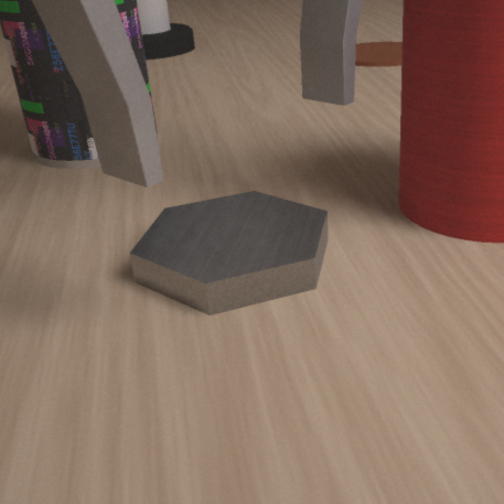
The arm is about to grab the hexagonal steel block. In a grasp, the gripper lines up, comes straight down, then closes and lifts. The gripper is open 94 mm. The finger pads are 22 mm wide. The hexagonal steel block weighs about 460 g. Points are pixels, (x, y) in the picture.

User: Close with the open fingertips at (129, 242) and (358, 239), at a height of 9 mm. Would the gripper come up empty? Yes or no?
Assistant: No
